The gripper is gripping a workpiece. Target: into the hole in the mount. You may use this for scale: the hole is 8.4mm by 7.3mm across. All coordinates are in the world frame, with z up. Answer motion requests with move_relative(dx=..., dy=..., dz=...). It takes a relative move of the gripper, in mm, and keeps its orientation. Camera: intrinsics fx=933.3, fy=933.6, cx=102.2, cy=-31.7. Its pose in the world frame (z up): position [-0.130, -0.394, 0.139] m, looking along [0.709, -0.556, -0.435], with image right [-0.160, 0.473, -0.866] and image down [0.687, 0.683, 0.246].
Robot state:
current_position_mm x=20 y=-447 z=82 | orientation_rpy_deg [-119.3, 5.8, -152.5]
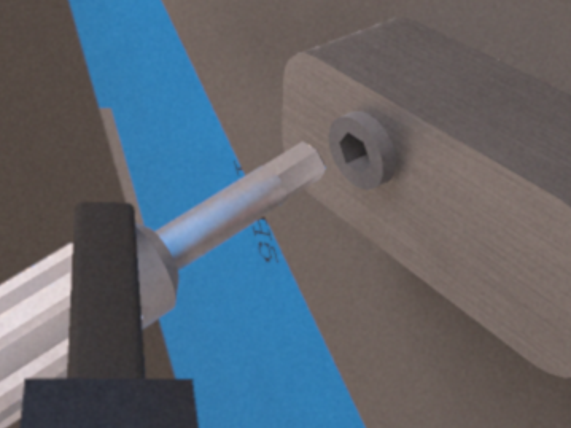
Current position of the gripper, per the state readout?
x=20 y=-447 z=82
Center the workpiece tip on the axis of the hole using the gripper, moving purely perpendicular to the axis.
move_relative(dx=-1, dy=3, dz=0)
